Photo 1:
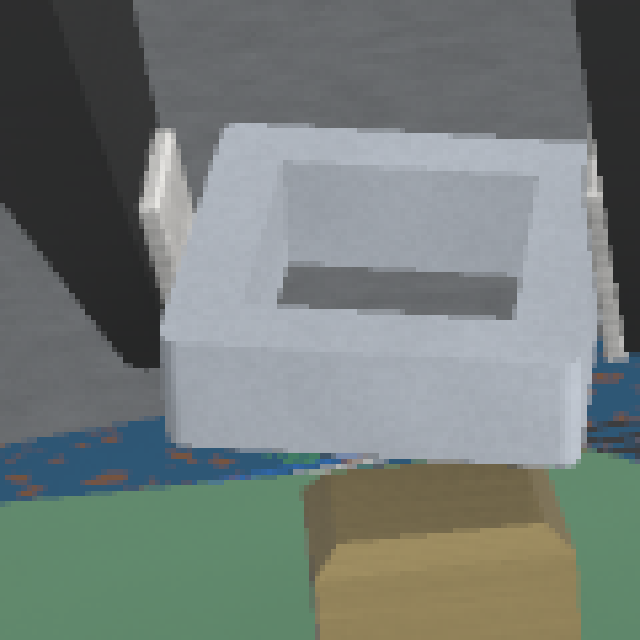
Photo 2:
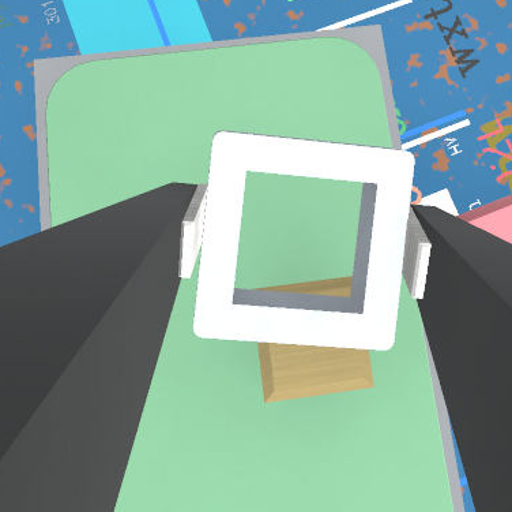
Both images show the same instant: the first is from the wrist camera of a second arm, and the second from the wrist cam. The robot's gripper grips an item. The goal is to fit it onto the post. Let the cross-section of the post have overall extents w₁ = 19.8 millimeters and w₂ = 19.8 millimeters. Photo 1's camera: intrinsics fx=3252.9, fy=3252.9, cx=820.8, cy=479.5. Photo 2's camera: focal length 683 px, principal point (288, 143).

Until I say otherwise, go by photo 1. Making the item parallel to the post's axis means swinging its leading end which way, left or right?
right
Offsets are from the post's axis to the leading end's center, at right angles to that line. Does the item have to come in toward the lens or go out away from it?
in
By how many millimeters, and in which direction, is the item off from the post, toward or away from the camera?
18 mm away from the camera
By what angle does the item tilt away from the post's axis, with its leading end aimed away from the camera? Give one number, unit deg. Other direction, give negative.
17
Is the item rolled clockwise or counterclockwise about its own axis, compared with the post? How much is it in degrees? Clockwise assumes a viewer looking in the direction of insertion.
clockwise, 12 degrees
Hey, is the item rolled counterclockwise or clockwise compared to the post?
clockwise
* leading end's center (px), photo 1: (397, 341)
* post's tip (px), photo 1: (433, 496)
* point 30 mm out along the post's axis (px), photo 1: (402, 122)
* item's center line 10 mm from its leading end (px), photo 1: (394, 239)
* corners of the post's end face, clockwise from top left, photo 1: (325, 472), (522, 453), (545, 522), (337, 543)
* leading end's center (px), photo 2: (297, 232)
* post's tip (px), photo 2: (313, 337)
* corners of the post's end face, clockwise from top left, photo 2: (263, 298), (350, 287), (363, 378), (274, 390)
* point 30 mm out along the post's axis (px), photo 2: (331, 344)
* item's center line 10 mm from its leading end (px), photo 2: (305, 243)
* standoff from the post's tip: 7 mm
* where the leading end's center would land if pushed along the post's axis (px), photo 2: (295, 236)
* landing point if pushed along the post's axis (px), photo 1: (404, 422)
